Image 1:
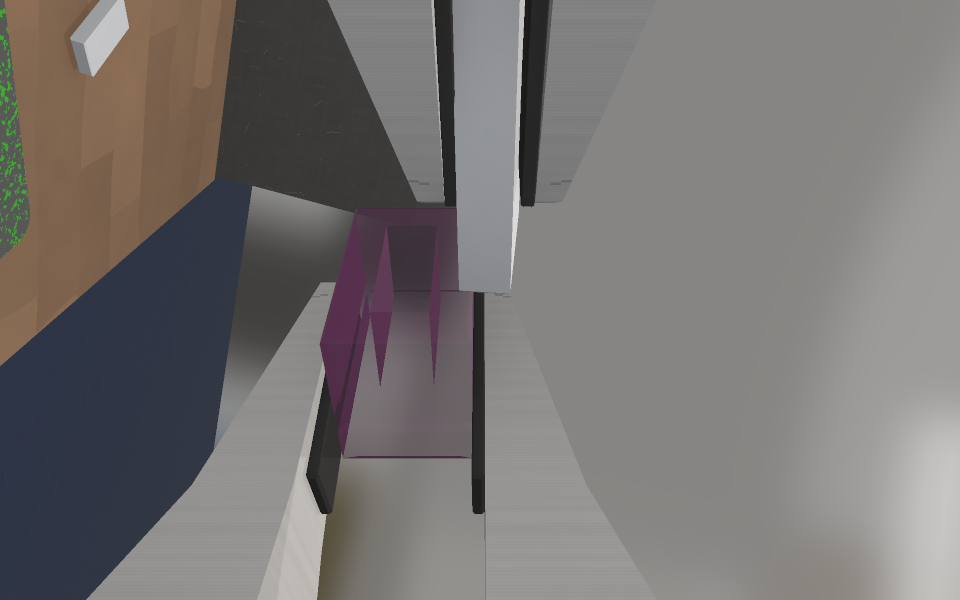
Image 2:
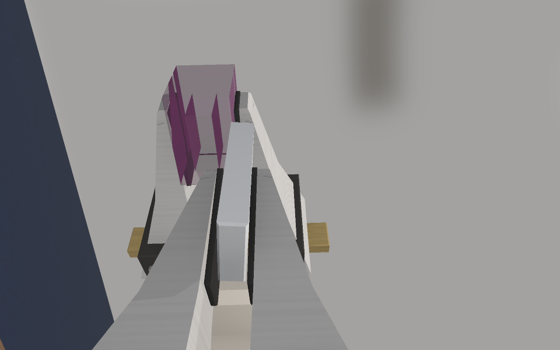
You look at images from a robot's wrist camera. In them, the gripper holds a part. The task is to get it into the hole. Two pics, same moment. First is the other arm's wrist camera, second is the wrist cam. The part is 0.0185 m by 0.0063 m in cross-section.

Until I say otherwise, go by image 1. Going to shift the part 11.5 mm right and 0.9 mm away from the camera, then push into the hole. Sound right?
No. That move goes the wrong way. Twist the part 5.5 degrees counterclockwise, as seen from its tail end. Shift the part 11.5 mm left and 0.9 mm away from the camera. Then guide it straight in.
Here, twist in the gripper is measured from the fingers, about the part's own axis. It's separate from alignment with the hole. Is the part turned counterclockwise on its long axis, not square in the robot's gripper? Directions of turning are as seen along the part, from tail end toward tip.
No
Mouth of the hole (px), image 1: [406, 265]
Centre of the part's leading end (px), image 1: [491, 252]
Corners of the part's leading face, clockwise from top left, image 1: [478, 216], [514, 217], [506, 294], [463, 291]
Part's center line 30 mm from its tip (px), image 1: [493, 20]
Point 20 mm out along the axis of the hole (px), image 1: [394, 128]
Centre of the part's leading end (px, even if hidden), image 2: [242, 149]
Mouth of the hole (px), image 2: [202, 145]
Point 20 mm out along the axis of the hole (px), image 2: [192, 189]
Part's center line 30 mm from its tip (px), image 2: [234, 224]
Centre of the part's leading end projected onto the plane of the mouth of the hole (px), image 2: [242, 144]
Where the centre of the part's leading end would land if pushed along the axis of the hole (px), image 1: [490, 266]
